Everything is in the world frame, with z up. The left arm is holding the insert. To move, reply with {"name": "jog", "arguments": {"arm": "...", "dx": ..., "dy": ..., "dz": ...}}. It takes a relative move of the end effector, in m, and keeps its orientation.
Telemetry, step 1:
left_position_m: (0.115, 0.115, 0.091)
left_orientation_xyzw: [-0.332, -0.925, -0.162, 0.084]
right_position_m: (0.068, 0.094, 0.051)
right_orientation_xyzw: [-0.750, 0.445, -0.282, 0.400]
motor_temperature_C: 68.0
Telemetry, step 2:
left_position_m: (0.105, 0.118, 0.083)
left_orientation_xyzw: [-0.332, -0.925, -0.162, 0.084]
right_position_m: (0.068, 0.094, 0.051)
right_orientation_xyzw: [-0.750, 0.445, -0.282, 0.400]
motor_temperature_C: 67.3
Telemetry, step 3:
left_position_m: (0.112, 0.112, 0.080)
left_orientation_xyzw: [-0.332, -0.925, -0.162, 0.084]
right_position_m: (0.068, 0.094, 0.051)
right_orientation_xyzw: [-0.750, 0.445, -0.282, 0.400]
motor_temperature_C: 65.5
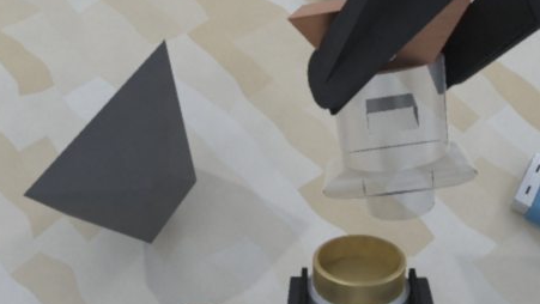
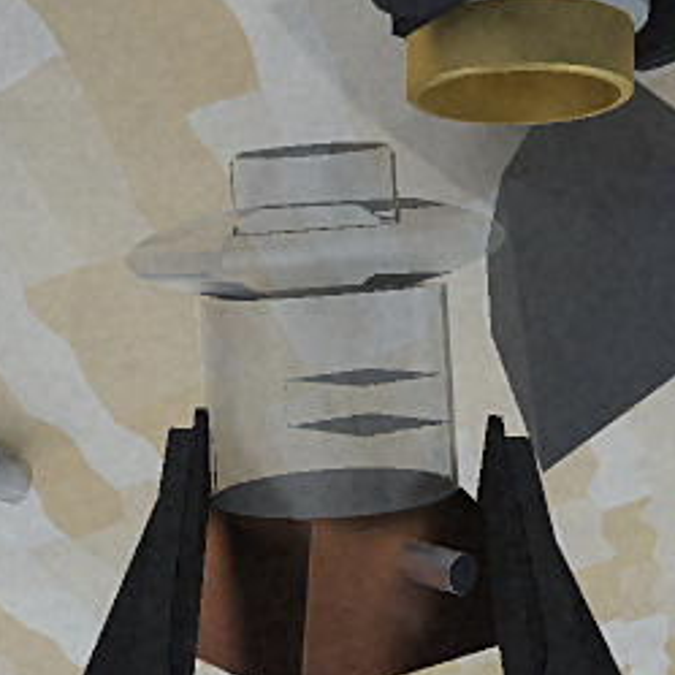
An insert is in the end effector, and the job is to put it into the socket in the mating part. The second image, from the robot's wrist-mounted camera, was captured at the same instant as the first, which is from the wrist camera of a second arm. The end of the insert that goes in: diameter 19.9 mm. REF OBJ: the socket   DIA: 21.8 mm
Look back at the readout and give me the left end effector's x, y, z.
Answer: (0.112, 0.112, 0.080)
